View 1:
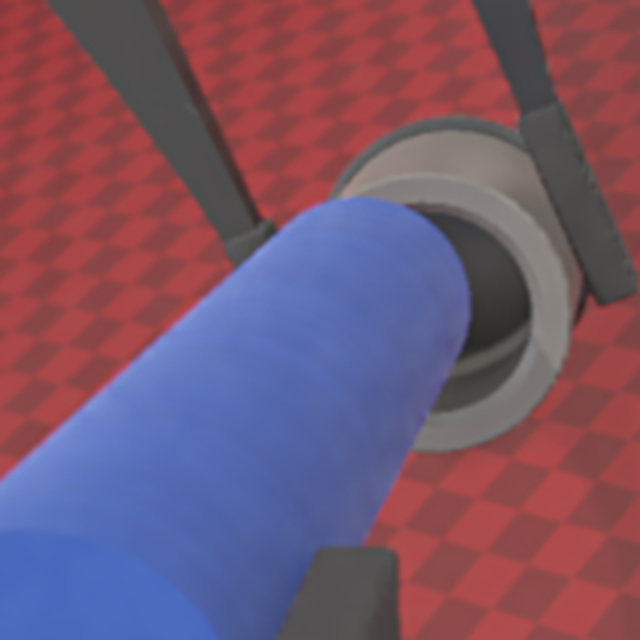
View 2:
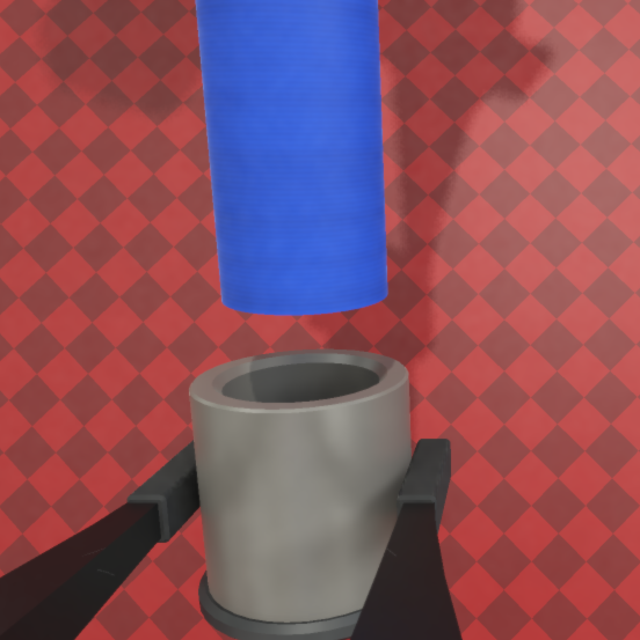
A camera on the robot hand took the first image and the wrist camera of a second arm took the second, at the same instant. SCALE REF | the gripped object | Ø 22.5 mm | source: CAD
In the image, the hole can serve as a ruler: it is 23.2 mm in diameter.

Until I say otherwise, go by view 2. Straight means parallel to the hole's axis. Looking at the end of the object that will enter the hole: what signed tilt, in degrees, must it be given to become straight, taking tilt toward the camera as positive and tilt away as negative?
2°
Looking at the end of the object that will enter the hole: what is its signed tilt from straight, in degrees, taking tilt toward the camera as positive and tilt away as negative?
-2°
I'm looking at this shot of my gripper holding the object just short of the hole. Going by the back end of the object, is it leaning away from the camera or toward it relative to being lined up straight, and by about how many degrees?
Toward the camera, 2°
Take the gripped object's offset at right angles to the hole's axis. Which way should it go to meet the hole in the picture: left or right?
Left
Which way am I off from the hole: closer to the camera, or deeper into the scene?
Closer to the camera.
